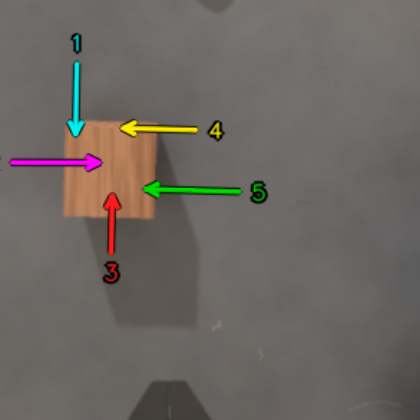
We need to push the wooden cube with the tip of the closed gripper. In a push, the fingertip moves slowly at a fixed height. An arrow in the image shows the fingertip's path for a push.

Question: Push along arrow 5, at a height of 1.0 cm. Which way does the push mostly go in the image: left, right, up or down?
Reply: left

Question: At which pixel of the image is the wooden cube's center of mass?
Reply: (113, 166)

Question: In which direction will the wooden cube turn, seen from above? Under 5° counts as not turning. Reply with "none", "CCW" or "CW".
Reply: CW
